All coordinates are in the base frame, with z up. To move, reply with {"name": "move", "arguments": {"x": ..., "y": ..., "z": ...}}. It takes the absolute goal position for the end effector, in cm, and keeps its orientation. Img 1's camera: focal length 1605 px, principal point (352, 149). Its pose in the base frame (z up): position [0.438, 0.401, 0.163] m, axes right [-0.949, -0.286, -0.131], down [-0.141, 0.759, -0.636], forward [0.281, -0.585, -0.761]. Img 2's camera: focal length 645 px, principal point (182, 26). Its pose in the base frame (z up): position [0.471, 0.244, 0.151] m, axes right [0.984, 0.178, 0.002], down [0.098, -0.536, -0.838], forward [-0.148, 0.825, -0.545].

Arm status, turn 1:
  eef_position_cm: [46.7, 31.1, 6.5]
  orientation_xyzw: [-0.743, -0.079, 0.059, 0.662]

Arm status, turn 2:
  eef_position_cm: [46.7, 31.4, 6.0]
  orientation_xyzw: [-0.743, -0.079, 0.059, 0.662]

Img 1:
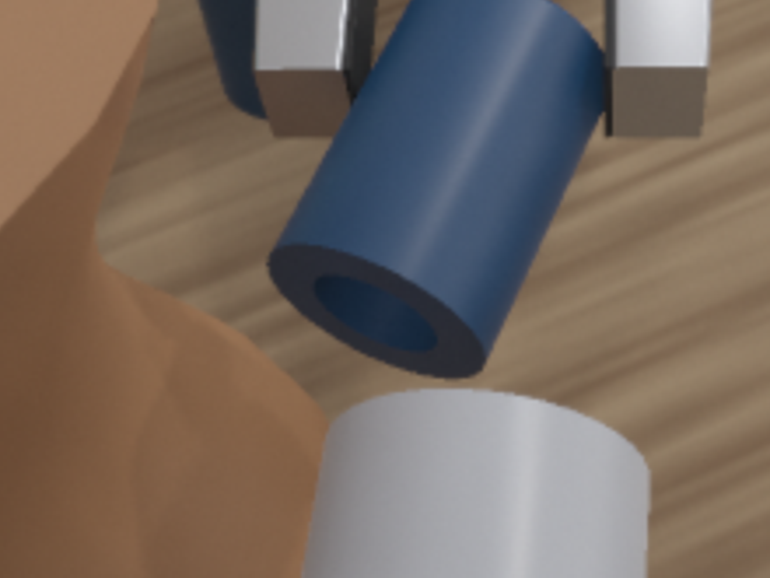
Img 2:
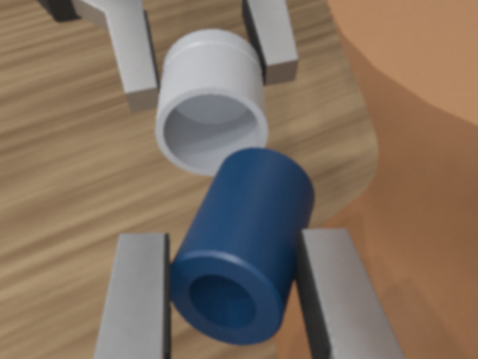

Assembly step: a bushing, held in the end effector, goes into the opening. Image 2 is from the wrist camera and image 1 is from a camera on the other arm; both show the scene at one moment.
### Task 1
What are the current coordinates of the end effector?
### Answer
[46.7, 31.4, 6.0]
